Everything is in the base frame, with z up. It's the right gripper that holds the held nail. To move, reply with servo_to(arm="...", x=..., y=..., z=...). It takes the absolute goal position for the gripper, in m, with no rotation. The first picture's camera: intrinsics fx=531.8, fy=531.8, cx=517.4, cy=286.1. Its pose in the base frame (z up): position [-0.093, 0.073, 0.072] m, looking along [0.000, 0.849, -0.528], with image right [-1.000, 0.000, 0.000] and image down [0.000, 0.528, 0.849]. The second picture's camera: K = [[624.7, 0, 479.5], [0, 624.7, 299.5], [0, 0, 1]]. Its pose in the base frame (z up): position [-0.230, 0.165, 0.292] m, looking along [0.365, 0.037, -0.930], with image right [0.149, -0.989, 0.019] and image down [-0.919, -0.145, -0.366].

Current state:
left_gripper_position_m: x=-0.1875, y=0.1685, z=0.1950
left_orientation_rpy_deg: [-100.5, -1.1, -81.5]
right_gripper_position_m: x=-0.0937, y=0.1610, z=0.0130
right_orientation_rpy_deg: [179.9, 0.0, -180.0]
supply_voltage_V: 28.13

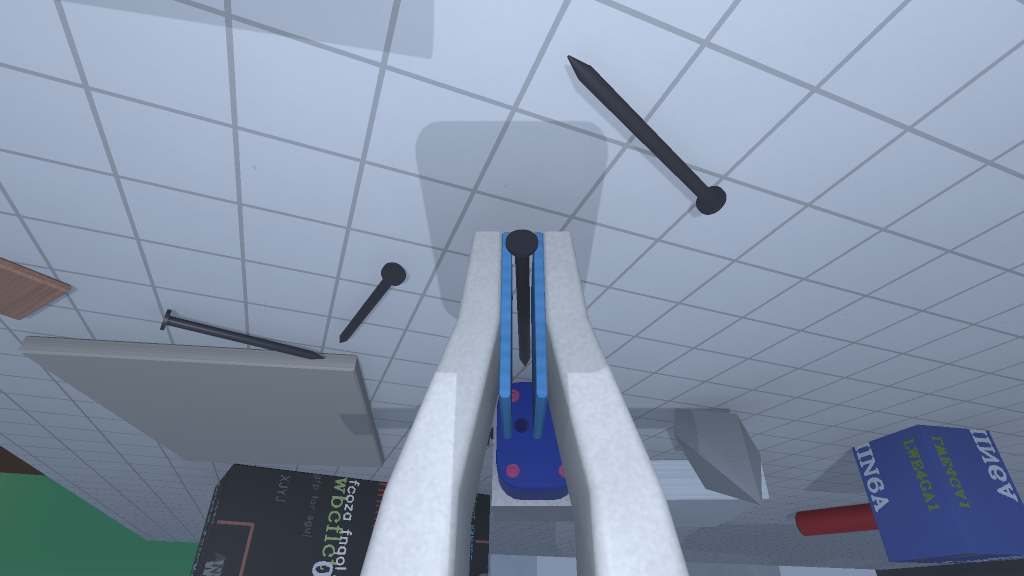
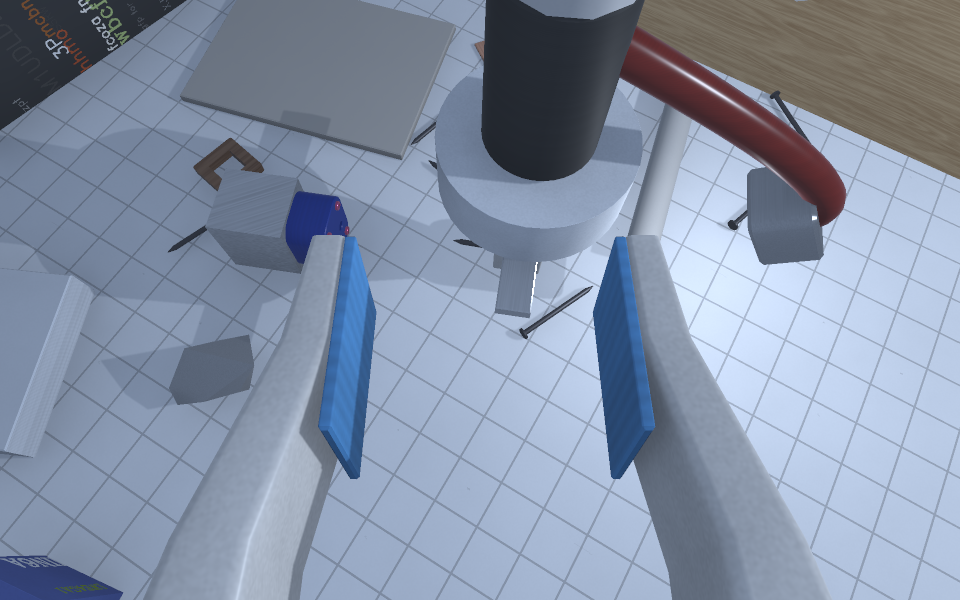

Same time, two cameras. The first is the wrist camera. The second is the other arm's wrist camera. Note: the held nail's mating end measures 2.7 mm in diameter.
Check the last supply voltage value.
28.13 V
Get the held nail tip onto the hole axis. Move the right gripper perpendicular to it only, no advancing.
servo_to(arm="right", x=-0.0931, y=0.1610, z=0.0101)
